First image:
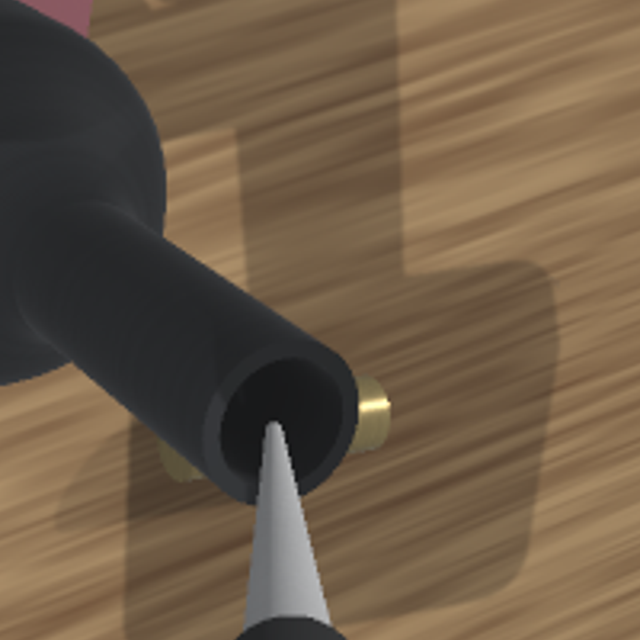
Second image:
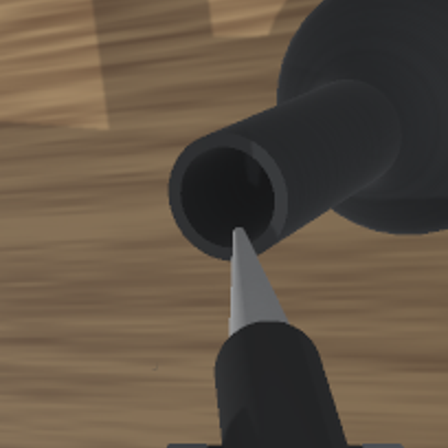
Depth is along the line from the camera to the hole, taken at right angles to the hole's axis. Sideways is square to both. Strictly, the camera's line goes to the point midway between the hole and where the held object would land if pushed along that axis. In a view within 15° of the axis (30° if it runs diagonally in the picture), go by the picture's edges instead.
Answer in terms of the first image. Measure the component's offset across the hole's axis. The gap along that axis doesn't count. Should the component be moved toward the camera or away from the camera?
away from the camera

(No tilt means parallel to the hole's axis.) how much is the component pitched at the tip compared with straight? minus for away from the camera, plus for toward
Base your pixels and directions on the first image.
-22°

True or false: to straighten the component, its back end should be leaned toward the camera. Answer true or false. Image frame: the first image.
false

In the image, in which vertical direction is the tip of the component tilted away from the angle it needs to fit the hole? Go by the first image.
Up

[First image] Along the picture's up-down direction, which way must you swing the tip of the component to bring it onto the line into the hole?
Downward

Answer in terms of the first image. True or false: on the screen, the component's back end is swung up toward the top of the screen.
False
